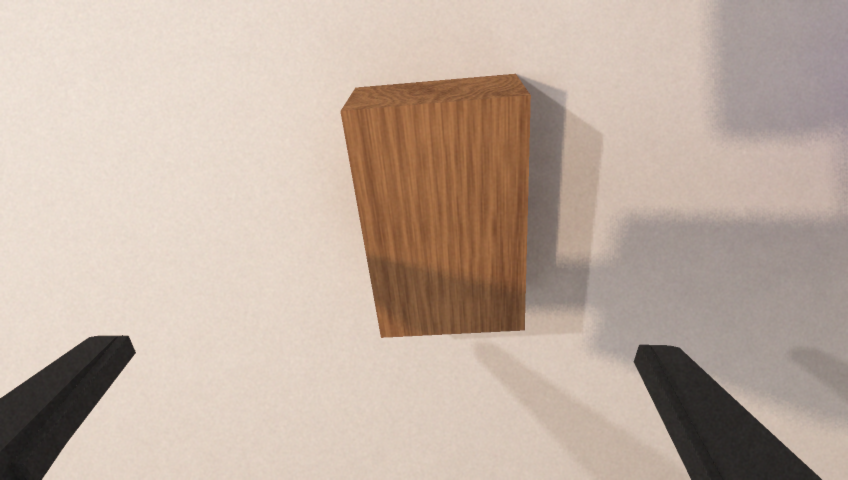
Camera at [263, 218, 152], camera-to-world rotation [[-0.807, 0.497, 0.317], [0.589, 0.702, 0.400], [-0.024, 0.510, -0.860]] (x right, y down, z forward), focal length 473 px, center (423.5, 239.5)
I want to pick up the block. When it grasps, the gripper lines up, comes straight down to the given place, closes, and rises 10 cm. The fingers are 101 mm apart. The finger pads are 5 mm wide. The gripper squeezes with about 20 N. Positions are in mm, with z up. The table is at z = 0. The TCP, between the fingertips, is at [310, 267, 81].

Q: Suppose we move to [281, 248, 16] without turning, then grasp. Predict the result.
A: It's held firmly, and lifts cleanly.

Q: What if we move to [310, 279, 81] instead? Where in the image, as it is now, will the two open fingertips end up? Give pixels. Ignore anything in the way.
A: [182, 378] and [659, 387]

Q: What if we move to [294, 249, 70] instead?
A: [140, 213] and [656, 219]

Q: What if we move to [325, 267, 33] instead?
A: [193, 251] and [530, 255]

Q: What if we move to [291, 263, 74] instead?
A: [196, 266] and [708, 274]

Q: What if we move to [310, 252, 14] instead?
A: [212, 164] and [537, 167]

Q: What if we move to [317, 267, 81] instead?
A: [115, 356] and [605, 365]
